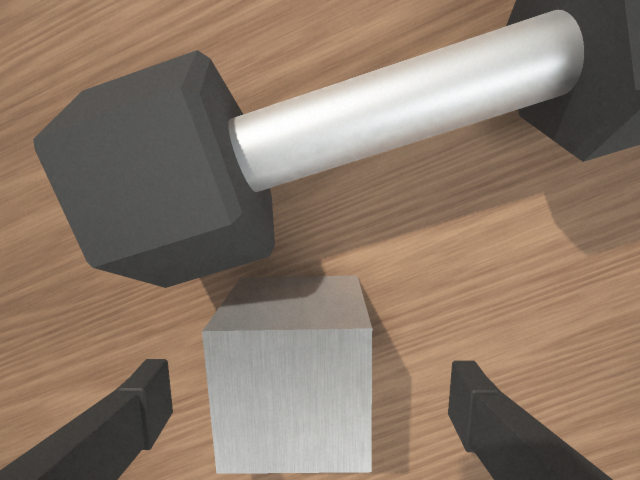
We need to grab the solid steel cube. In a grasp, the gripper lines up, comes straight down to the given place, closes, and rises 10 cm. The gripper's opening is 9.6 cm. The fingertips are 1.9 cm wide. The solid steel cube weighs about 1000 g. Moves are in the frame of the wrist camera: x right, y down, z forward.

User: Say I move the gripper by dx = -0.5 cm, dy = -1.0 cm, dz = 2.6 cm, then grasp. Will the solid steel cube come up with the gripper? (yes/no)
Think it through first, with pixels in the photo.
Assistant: Open fingertips: [185, 337] and [416, 337]
Their height above the table: 1.1 cm
Way in: clear.
The fingers overlap it by 4.0 cm from their tips.
Width at the pads: 5.0 cm
Once gripped, the pads press on it head-on.
Weight: about 1000 g
Center of mass: [296, 360], 0.2 cm horizontally from the middle of where it's gripped
The pads can hold that.
Answer: yes

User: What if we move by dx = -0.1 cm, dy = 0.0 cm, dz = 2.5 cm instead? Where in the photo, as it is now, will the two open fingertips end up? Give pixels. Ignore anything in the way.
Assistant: [194, 362] and [426, 363]

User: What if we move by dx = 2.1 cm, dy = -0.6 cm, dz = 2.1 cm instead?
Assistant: [245, 349] and [484, 350]
